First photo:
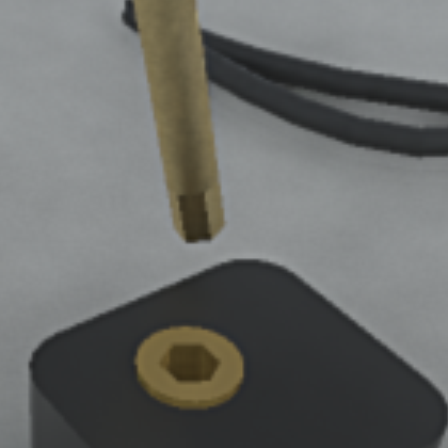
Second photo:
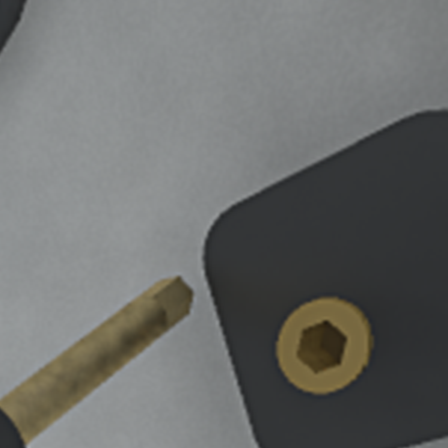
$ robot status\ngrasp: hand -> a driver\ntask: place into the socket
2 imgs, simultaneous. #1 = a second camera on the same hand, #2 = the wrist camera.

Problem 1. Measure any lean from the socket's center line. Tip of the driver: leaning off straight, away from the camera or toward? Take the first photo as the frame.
Away
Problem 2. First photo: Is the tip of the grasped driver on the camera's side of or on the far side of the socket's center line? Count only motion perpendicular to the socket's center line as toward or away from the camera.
Far side
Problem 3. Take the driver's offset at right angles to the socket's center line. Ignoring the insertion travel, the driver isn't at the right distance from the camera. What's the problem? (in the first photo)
It's too far from the camera.
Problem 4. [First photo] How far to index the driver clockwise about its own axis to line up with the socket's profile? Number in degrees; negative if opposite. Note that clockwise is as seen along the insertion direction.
-11
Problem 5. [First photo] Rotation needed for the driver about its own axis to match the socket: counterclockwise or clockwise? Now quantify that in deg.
Counterclockwise, 11°
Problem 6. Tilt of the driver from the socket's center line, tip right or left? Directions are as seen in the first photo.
Right
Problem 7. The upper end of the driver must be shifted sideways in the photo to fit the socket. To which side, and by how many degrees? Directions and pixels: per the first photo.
Right, 12°
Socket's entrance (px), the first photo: [189, 362]
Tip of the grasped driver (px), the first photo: [199, 229]
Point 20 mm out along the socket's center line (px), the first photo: [204, 247]
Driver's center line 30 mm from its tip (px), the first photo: [173, 59]
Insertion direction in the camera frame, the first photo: [-0.01, 0.71, 0.70]
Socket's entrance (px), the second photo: [321, 347]
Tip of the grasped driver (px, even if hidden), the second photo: [175, 295]
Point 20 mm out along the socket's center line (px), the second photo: [265, 371]
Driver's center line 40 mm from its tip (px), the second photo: [46, 396]
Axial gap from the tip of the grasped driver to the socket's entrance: 3.7 mm
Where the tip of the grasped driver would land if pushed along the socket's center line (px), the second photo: [186, 292]
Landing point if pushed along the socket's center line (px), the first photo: [197, 248]
